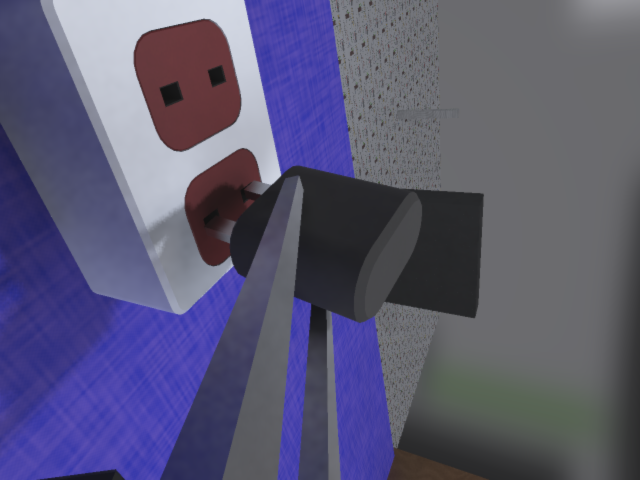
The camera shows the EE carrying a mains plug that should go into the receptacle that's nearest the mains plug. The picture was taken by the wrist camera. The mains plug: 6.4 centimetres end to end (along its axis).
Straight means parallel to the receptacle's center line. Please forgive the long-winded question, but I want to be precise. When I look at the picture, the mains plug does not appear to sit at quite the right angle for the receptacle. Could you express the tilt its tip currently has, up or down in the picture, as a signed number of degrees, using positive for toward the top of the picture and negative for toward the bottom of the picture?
+9°
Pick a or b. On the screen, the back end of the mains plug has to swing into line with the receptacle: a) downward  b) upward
b
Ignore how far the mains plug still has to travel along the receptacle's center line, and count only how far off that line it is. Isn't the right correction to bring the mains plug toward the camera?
No
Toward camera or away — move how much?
2.6 mm away from the camera.
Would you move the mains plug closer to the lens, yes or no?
No
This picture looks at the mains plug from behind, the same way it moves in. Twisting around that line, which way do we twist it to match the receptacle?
Clockwise.
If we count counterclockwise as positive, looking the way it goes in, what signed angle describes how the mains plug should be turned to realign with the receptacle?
-9°
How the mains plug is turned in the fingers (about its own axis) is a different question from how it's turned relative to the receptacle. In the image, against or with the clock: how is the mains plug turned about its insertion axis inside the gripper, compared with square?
against the clock
